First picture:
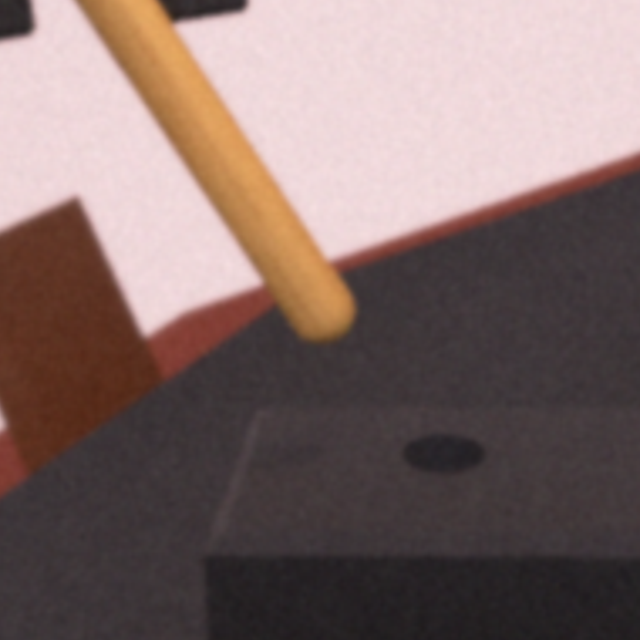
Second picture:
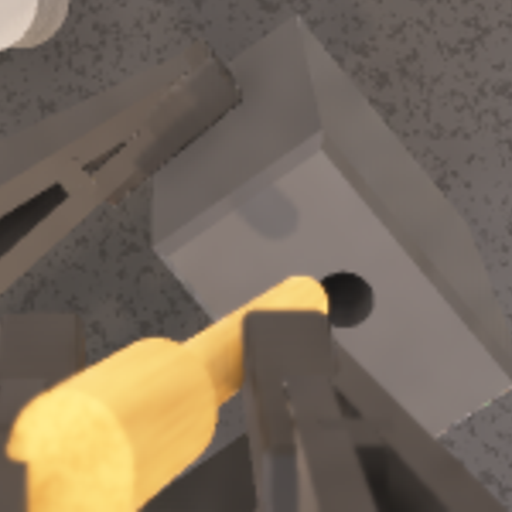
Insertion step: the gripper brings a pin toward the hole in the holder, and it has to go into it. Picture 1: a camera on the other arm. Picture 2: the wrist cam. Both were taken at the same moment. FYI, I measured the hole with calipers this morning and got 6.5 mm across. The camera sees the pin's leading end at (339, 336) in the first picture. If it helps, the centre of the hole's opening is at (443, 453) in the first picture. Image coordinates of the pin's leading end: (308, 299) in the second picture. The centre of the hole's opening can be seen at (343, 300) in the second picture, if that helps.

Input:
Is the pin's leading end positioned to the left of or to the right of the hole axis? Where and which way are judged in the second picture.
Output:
left

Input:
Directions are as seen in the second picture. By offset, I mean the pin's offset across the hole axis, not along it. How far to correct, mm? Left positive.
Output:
-3 mm

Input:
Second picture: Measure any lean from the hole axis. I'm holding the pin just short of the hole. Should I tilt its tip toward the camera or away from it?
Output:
Toward the camera.

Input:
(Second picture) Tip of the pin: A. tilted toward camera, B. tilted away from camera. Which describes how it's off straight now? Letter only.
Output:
B

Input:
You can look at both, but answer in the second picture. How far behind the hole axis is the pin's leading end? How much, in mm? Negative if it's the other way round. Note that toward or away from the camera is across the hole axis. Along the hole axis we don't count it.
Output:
-7

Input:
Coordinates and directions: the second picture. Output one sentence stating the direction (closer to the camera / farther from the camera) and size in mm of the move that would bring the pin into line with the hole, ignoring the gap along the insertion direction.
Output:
Move it 7 mm farther from the camera.

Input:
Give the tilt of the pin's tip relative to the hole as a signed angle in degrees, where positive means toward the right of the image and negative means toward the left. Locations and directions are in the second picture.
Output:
+15.7°
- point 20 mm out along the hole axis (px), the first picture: (441, 204)
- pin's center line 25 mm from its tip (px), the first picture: (158, 64)
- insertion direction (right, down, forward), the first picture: [0.01, 0.99, 0.17]
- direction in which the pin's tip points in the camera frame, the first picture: [0.52, 0.84, 0.17]
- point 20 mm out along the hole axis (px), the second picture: (371, 436)
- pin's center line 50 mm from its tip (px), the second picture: (110, 437)
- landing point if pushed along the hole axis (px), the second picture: (298, 243)
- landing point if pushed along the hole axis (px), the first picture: (341, 451)
